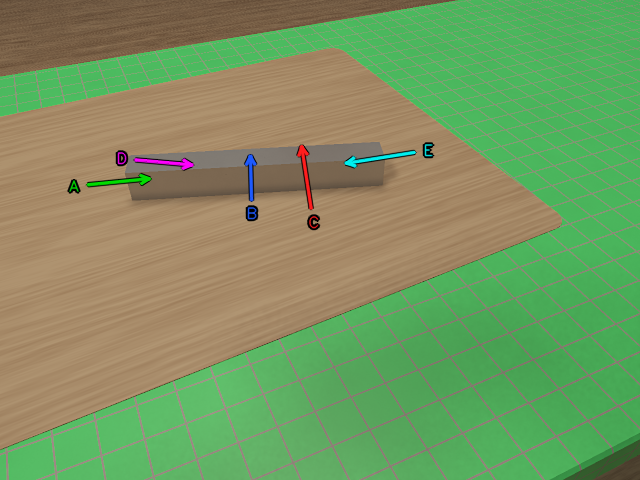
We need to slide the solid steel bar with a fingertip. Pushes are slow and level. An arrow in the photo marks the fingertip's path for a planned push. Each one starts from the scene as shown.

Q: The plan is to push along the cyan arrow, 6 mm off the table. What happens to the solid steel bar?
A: It slides along with almost no turn.

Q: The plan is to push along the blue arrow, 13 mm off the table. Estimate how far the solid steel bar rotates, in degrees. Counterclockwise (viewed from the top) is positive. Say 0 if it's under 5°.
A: -22
